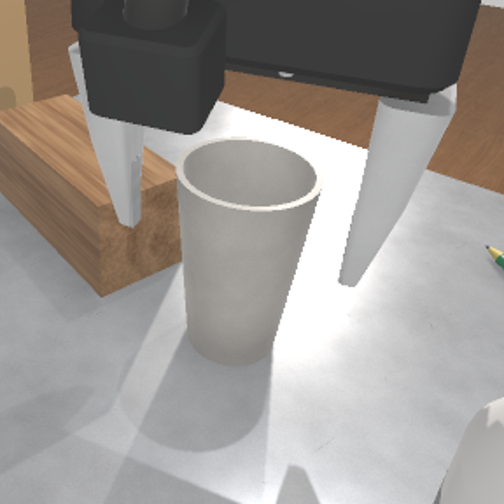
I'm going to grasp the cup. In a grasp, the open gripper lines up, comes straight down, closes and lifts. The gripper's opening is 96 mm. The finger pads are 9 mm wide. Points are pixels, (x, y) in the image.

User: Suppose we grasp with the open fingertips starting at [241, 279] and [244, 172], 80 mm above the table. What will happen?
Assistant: It's held firmly, and lifts cleanly.
